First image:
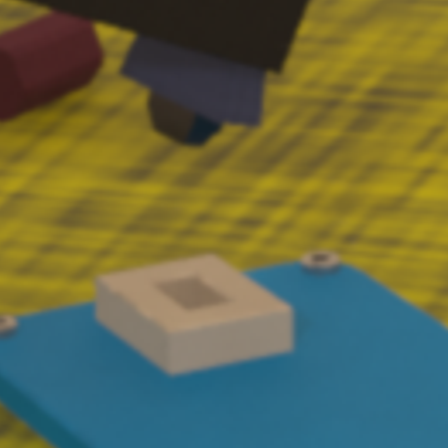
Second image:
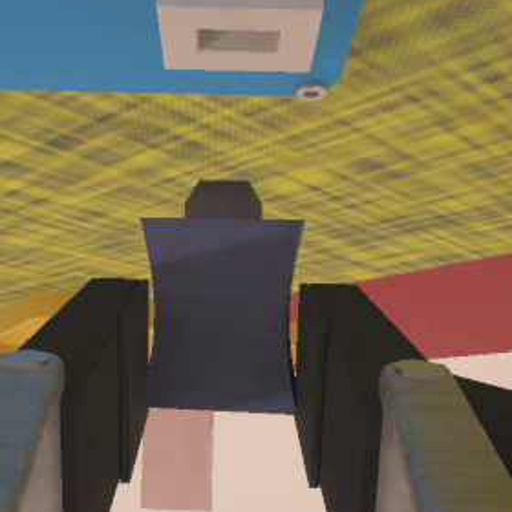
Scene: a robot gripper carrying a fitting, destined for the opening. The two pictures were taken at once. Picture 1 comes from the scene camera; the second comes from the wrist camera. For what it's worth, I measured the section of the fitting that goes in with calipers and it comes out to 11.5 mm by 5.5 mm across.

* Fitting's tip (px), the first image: (177, 139)
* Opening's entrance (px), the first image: (191, 290)
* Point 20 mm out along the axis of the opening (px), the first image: (188, 161)
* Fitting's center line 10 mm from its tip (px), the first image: (195, 72)
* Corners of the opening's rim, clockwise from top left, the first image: (150, 281), (194, 272), (234, 300), (189, 309)
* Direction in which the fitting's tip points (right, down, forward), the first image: [-0.22, 0.94, 0.28]
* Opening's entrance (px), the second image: (238, 43)
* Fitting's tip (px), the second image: (224, 180)
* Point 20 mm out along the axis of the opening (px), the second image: (236, 159)
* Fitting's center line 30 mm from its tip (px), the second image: (221, 369)
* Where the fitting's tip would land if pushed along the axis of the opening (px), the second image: (227, 35)
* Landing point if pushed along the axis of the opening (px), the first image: (182, 297)
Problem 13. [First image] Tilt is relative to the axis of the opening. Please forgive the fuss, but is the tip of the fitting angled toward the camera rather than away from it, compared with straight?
Yes
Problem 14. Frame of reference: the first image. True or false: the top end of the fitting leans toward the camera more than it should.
False
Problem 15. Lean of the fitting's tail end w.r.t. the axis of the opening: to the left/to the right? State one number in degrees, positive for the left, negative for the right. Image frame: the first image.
-16
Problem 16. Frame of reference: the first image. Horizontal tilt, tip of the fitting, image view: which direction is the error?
Left
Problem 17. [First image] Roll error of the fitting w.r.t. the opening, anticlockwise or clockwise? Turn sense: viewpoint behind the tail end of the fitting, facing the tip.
Anticlockwise
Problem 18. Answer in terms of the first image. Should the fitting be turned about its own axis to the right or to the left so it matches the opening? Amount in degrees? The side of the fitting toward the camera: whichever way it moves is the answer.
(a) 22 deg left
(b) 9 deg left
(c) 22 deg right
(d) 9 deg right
b
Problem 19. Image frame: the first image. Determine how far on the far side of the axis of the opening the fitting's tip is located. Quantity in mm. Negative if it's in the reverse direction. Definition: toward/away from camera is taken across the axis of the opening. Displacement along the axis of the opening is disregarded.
-3
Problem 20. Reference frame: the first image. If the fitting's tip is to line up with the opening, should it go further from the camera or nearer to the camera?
Further
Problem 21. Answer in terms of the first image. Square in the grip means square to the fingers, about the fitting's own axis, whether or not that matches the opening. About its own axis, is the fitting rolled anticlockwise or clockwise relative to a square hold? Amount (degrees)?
Anticlockwise, 9 deg
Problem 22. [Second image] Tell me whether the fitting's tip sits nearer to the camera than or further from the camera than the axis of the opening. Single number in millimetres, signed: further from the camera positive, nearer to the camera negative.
-2
